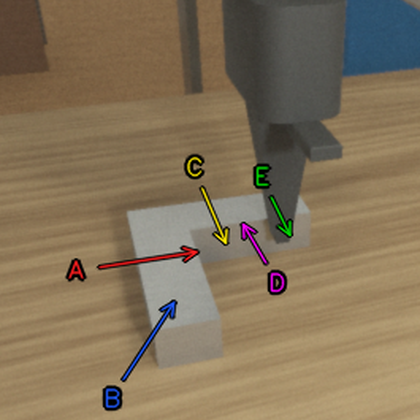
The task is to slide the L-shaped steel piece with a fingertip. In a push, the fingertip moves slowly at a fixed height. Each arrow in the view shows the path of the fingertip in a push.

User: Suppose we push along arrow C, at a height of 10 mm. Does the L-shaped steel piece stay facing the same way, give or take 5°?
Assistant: No
